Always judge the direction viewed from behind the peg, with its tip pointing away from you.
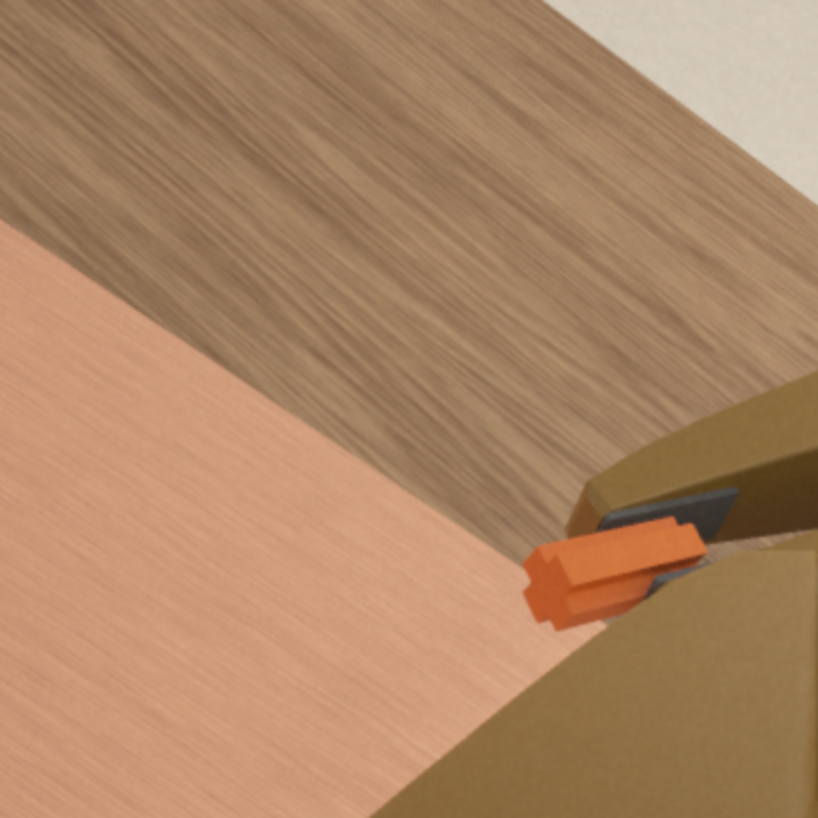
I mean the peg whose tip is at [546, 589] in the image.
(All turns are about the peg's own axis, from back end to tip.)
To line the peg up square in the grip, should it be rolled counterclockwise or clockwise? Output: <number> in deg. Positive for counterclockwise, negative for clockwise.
-14
